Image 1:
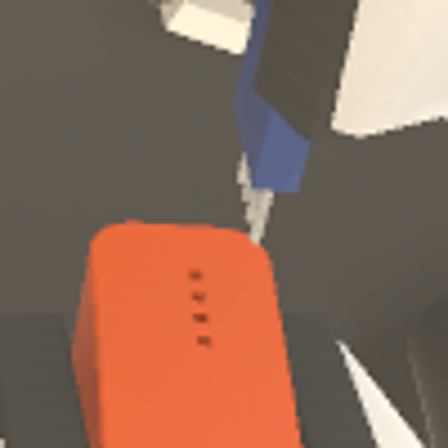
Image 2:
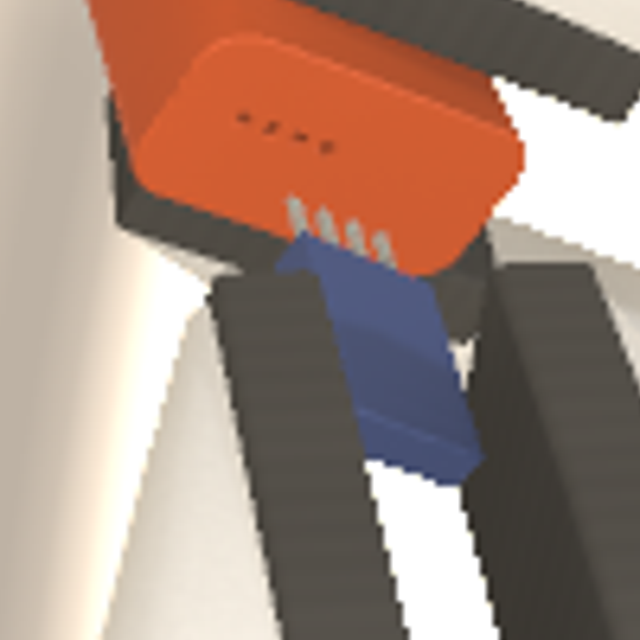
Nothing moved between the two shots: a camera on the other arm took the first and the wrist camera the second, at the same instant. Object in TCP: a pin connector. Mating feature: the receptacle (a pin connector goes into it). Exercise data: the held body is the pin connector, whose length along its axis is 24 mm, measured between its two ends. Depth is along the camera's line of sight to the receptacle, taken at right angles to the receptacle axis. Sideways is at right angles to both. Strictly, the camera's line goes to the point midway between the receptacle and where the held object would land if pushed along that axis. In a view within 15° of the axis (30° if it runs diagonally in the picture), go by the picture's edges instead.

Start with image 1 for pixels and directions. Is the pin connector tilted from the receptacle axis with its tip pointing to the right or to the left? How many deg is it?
0 degrees

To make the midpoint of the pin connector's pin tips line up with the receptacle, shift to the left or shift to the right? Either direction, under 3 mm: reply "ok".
ok

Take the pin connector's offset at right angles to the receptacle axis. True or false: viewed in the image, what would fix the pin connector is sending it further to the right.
False

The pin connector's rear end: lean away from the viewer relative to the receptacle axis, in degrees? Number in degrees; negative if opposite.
5

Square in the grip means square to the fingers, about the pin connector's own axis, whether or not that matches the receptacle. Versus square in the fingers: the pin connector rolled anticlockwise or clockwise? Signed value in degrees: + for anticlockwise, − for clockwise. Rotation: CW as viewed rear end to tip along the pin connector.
-28
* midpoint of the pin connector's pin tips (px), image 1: [248, 209]
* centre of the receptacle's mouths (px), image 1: [199, 306]
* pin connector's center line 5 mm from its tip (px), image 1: [260, 159]
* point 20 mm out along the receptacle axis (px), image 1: [243, 128]
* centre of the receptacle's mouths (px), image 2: [286, 134]
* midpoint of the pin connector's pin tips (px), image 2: [336, 218]
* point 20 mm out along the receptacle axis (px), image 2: [349, 318]
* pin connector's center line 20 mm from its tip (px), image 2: [392, 410]
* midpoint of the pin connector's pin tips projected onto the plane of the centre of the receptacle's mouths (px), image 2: [299, 116]
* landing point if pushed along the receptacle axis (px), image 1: [221, 308]
